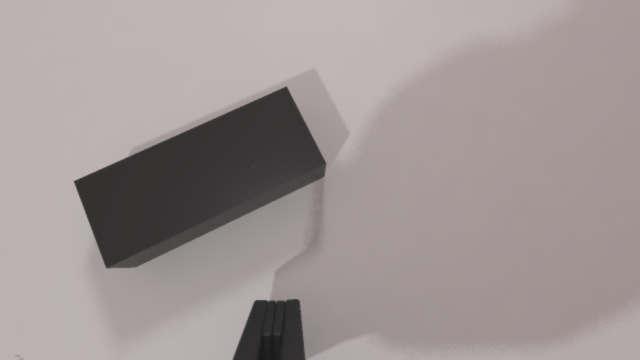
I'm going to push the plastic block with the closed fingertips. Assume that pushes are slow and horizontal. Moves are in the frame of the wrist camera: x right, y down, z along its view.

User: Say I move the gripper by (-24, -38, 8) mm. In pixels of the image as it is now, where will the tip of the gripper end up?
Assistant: (200, 197)

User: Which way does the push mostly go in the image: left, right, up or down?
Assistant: up

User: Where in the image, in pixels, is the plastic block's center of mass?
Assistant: (209, 178)

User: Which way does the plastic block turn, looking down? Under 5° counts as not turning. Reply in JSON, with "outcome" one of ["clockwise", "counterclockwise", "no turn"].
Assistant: {"outcome": "clockwise"}
